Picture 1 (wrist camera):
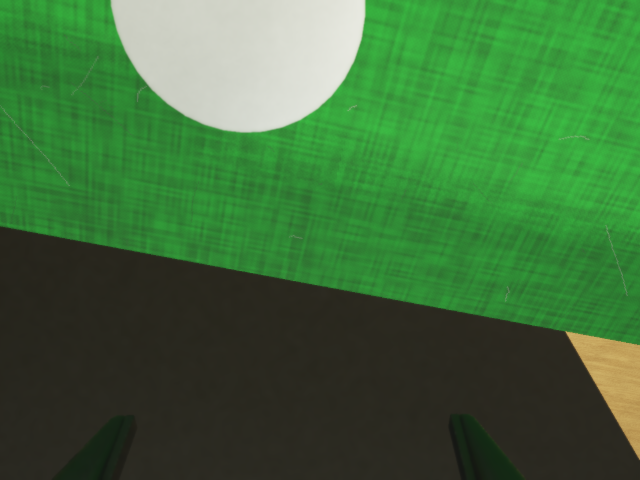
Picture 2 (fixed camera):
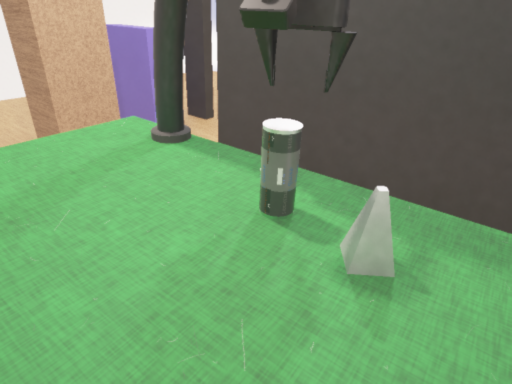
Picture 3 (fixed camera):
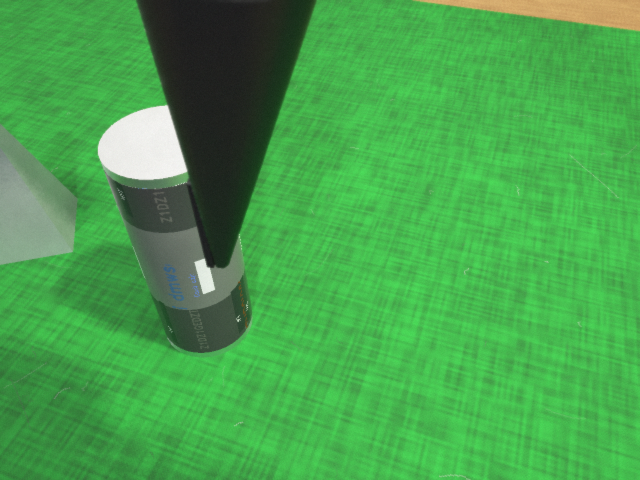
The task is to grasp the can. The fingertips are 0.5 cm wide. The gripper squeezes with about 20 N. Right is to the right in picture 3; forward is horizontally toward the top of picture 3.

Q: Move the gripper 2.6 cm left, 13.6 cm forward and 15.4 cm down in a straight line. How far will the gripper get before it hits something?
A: About 12.5 cm
